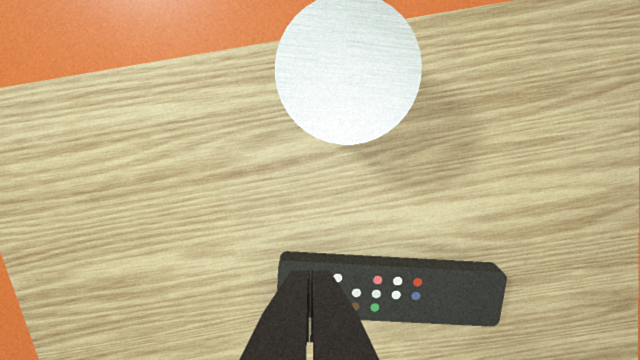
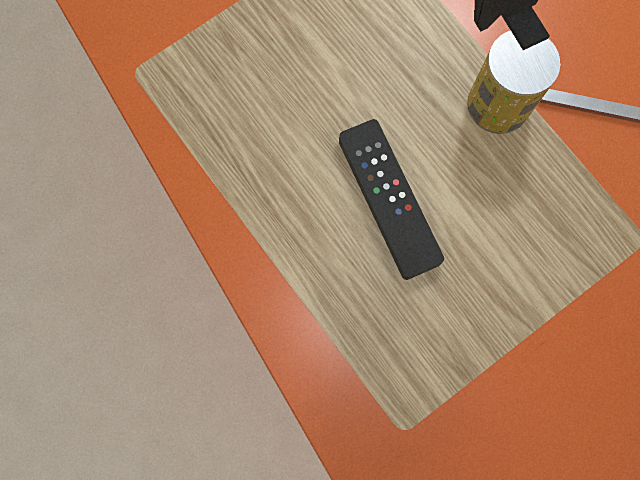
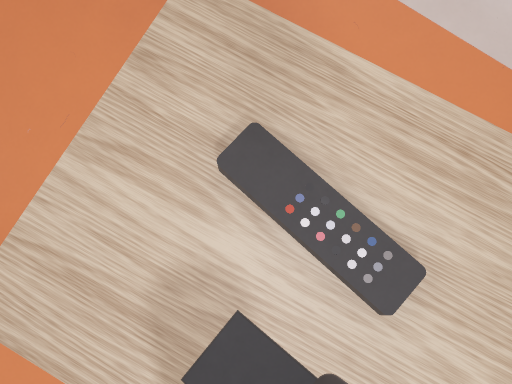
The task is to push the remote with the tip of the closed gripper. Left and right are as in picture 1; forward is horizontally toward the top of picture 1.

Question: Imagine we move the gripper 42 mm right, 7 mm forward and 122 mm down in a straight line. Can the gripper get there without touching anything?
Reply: Yes.
